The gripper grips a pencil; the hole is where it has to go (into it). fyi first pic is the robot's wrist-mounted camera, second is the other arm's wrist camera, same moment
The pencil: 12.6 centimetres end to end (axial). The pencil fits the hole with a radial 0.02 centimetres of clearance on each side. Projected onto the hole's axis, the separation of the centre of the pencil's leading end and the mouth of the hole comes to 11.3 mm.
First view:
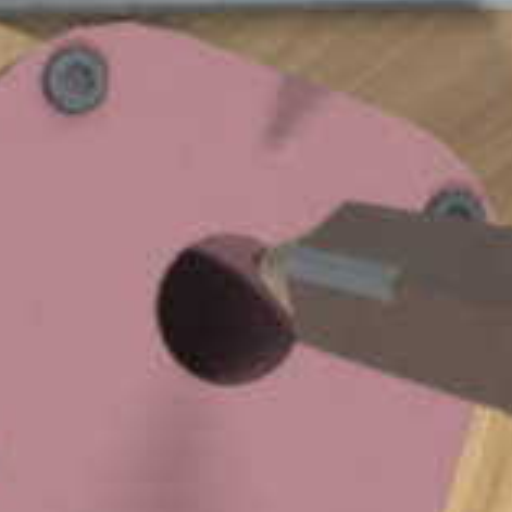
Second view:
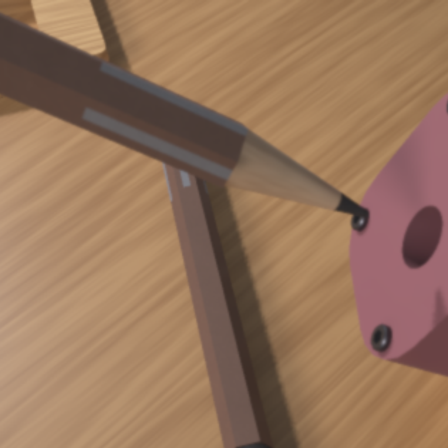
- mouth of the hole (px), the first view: (229, 309)
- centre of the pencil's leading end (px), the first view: (259, 260)
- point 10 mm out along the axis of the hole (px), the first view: (272, 300)
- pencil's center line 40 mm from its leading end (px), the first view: (477, 314)
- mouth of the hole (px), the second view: (421, 237)
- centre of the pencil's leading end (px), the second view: (368, 215)
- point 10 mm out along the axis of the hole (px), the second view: (366, 216)
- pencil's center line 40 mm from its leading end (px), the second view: (89, 92)
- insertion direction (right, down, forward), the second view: [0.85, 0.23, 0.48]
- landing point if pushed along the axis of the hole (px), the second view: (431, 238)
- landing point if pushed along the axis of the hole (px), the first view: (211, 272)
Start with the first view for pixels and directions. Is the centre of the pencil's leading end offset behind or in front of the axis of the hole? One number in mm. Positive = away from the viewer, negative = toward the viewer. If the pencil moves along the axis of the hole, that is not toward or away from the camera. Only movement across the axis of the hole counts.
-0.6
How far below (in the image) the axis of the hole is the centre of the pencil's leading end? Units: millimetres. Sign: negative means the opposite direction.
-2.6
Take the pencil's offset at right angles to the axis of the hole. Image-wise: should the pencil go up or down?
Down
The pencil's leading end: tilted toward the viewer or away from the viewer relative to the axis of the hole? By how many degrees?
away, 2 deg
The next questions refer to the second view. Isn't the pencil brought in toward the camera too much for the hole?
Yes
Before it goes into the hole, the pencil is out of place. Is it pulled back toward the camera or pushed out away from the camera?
Pulled back
